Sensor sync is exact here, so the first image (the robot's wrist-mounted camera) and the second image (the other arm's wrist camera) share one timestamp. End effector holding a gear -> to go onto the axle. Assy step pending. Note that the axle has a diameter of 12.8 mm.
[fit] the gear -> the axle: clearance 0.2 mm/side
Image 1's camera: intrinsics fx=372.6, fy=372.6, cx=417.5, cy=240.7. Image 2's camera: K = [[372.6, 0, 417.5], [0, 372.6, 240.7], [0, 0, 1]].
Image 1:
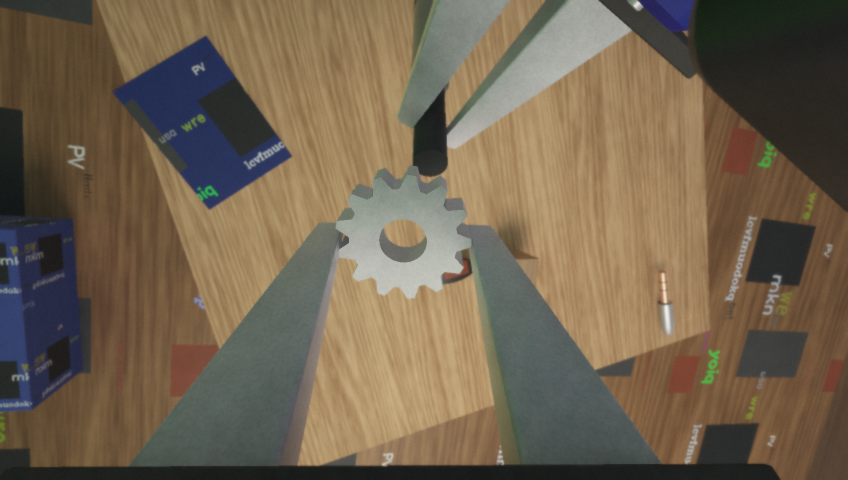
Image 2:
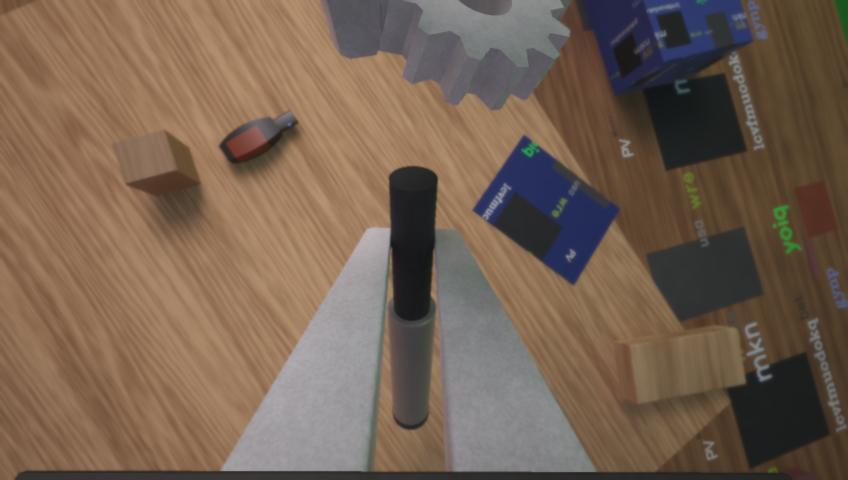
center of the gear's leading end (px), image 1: x=405, y=227
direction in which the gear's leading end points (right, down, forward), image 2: [-0.28, 0.41, 0.87]
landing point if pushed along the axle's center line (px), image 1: x=408, y=153
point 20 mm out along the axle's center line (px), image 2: x=414, y=99
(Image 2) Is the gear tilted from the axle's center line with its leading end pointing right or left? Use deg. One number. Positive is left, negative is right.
+17
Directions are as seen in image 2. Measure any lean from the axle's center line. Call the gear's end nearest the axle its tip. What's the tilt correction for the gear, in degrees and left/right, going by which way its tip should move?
17° right
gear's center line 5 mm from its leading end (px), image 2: x=468, y=15
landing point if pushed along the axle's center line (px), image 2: x=447, y=178
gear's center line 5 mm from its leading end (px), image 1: x=404, y=234
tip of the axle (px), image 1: x=430, y=163
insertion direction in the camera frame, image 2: [-0.02, 0.76, 0.64]
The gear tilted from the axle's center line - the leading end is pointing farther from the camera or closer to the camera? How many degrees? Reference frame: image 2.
farther, 24°
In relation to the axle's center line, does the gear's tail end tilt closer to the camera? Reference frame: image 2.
yes
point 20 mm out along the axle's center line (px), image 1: x=430, y=206
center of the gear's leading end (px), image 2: x=458, y=38
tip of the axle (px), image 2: x=413, y=178
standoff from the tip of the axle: 32.4 mm
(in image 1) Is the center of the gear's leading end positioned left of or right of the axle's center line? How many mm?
left, 7.6 mm
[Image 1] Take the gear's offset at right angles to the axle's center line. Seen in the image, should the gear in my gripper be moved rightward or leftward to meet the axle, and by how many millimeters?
Rightward, 7.6 mm
